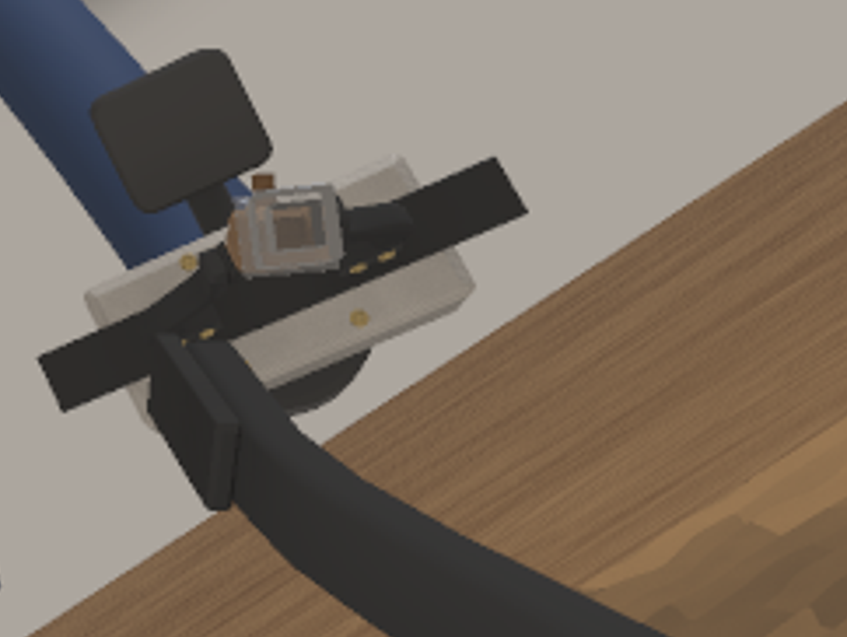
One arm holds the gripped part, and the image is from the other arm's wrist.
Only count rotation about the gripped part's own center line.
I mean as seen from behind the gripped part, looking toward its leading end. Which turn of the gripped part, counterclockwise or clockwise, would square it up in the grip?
Clockwise

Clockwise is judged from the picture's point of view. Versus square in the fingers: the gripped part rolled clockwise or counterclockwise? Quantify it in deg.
Clockwise, 18.8 degrees

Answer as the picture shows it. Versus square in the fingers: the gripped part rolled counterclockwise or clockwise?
Clockwise
